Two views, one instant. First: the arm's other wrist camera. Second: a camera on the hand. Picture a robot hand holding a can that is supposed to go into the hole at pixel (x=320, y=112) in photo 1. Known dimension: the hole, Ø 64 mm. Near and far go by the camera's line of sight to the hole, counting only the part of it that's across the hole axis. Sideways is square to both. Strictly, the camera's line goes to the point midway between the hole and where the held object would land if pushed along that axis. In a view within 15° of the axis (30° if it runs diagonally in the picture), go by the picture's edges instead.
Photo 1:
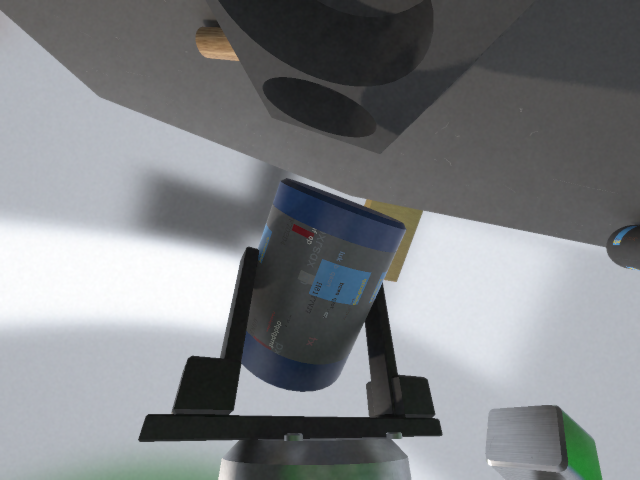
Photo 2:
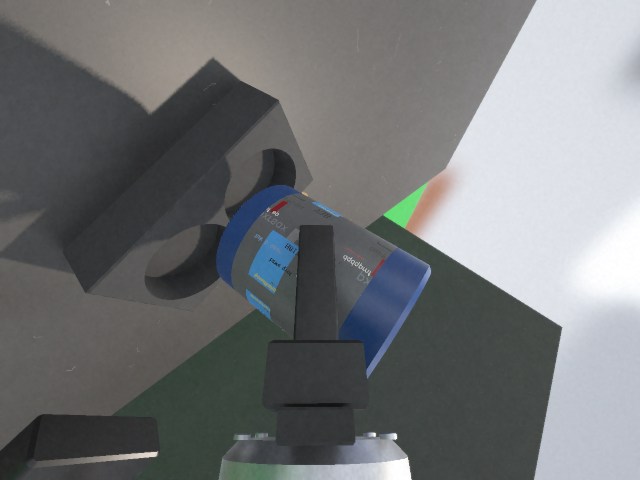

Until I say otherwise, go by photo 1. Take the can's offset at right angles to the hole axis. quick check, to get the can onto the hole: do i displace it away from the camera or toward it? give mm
away from the camera, 25.9 mm
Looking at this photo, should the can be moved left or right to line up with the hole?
It should be moved left.
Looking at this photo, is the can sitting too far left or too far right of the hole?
It's sitting too far right.
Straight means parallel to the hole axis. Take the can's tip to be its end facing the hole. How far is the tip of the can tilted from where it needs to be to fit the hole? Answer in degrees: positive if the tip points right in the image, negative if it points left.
+2°
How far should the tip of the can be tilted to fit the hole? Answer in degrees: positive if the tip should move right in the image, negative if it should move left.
-2°
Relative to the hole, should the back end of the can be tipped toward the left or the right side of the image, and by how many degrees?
Toward the right side, 2 degrees
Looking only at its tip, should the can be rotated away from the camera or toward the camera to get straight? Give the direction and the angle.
Away from the camera, 6°
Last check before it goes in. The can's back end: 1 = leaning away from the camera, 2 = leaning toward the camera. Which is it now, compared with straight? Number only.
1
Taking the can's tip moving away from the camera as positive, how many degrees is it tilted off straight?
-6°
